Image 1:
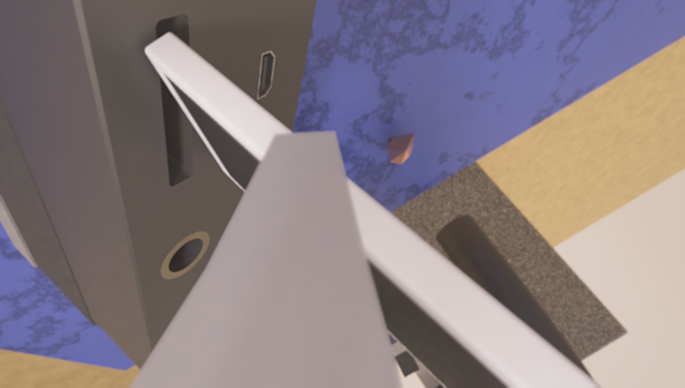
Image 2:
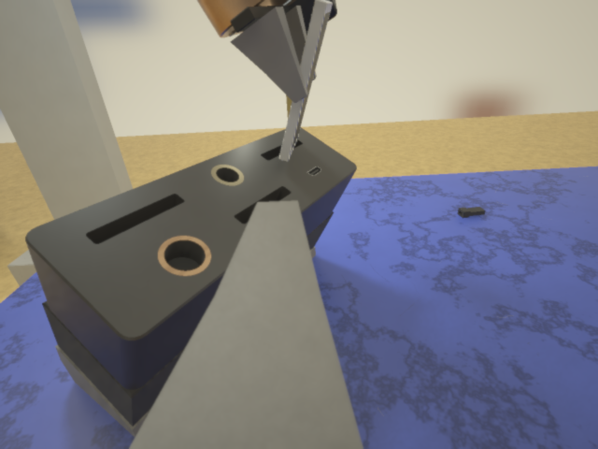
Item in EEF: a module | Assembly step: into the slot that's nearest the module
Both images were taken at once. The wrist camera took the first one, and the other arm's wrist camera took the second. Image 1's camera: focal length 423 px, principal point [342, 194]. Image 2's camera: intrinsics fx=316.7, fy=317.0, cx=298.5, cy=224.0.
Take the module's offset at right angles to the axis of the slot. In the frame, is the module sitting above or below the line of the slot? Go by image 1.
Above

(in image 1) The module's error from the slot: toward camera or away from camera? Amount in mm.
Away from camera, 3 mm.

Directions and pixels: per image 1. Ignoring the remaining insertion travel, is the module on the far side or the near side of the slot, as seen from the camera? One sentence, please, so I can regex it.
It is on the far side.

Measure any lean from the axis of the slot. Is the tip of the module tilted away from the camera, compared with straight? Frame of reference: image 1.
Yes

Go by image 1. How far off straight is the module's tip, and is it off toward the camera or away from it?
7°, away from the camera

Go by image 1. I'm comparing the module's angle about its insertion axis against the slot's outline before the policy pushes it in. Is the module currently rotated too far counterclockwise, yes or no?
Yes.

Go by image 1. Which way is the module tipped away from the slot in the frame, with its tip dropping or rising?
rising

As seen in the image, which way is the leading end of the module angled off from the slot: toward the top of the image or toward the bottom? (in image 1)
top
